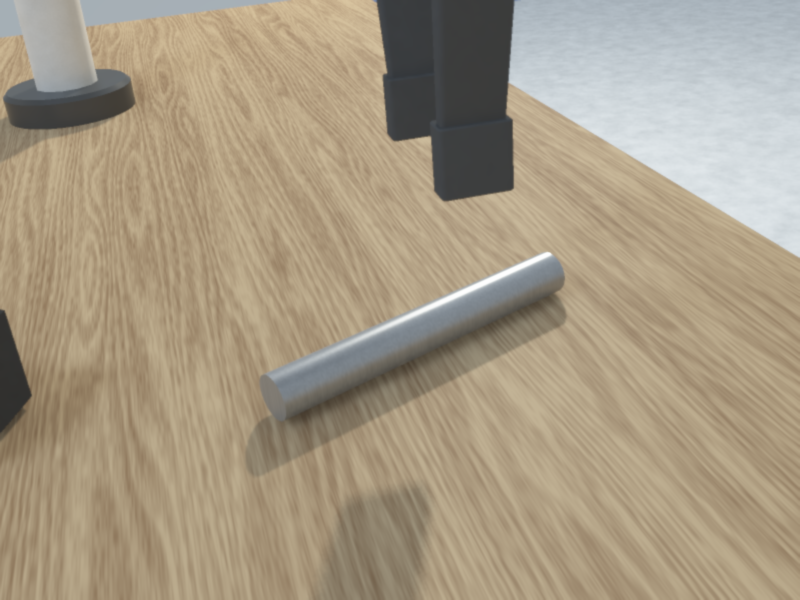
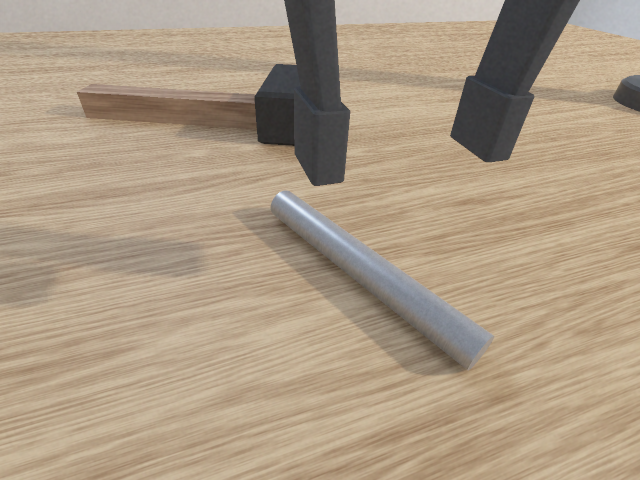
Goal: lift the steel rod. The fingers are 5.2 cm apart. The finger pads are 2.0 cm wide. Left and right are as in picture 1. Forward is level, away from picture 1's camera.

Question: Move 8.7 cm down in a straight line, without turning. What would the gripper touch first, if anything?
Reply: The table
